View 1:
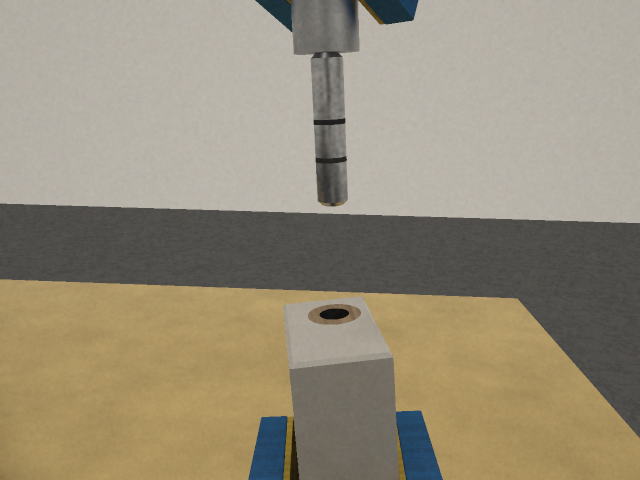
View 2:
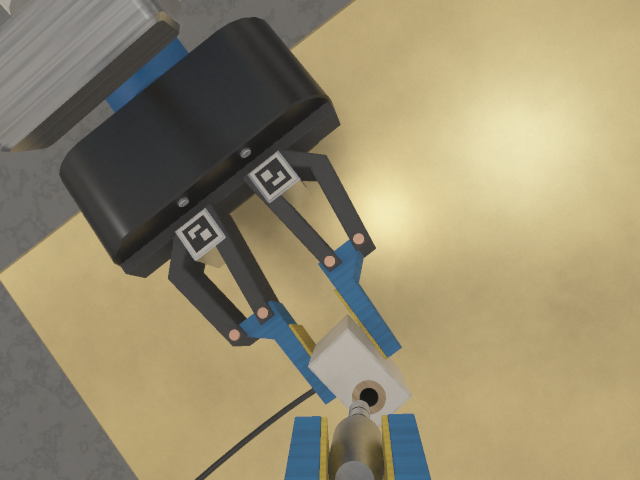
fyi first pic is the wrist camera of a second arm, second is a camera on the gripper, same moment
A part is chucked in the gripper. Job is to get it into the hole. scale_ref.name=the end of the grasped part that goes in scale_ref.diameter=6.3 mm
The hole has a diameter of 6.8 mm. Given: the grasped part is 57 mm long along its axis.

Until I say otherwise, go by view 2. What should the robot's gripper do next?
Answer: Swing the part's tail end 2° to the right, pivoting on its leading end. Shift the part 3.9 mm to the right and 2.7 mm toward the bottom of the picture. Then guide it straight in.

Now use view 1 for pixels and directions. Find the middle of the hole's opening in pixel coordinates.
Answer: (334, 314)

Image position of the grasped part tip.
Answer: (332, 204)

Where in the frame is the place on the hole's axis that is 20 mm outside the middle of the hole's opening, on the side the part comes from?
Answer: (328, 228)

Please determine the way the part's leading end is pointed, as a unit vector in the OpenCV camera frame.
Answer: [0.05, 0.96, 0.28]

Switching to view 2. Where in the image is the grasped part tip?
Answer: (359, 409)

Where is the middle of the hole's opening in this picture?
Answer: (368, 397)

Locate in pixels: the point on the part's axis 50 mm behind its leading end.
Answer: (355, 468)

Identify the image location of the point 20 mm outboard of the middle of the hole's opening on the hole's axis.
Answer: (371, 412)

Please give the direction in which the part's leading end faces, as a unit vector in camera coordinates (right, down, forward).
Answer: [0.09, 0.03, 1.00]

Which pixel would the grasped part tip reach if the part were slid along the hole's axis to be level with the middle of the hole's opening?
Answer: (358, 389)

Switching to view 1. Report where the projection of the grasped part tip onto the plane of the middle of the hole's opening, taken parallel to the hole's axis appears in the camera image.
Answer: (341, 321)

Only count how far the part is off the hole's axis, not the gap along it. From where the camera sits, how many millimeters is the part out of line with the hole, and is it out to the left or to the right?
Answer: 1.4 mm, to the right

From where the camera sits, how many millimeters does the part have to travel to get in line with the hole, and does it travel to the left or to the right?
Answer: 1.4 mm, to the left

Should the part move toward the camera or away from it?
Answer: away
